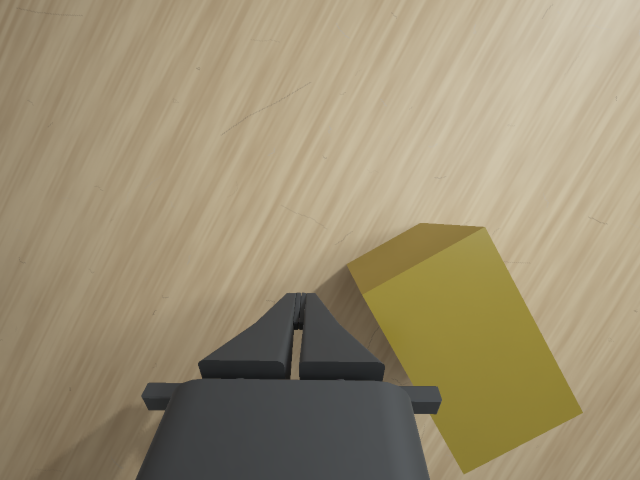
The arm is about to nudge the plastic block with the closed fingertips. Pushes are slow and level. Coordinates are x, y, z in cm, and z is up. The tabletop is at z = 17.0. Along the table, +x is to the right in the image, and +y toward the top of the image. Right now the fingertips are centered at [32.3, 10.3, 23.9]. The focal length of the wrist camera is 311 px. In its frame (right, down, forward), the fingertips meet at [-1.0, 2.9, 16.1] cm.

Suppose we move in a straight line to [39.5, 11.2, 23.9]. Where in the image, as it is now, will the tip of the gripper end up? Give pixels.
[440, 277]

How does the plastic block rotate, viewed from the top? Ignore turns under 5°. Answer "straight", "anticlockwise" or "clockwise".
clockwise

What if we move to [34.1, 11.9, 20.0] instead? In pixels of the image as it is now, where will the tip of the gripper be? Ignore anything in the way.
[333, 255]

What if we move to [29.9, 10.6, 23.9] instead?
[255, 288]

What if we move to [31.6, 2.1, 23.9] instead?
[289, 444]
